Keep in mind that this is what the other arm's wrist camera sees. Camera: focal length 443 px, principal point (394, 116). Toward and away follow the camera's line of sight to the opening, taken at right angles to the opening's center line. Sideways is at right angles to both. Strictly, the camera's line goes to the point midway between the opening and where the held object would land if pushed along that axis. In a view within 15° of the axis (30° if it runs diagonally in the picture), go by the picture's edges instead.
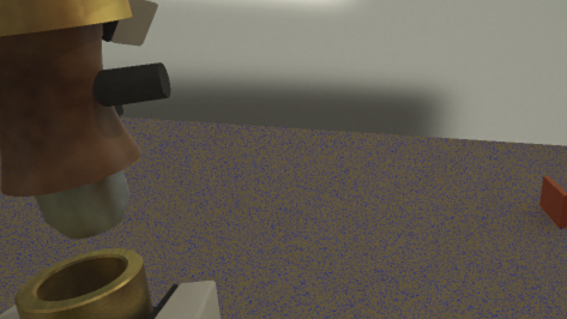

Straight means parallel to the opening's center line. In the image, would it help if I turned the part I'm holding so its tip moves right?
No
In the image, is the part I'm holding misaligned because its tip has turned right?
Yes
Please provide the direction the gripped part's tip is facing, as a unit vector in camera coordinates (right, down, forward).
[0.09, 0.94, 0.32]
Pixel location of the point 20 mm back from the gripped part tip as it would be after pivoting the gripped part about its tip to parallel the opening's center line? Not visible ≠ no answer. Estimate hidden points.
(73, 129)
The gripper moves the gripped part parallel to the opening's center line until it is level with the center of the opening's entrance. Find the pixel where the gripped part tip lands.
(104, 263)
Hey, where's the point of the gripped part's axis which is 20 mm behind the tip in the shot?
(63, 132)
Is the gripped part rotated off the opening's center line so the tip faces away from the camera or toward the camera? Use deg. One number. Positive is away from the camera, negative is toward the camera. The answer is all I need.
1.9
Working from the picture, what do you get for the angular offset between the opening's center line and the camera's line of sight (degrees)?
63.9
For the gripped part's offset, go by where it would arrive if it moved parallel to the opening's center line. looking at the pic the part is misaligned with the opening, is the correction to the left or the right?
to the left
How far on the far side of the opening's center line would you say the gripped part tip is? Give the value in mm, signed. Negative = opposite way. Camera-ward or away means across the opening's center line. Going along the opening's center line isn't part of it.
2
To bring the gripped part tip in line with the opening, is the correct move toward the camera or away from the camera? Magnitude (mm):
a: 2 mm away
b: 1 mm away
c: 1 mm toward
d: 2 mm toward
d
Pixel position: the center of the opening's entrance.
(82, 275)
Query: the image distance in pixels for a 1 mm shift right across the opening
6.4
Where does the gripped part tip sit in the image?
(95, 224)
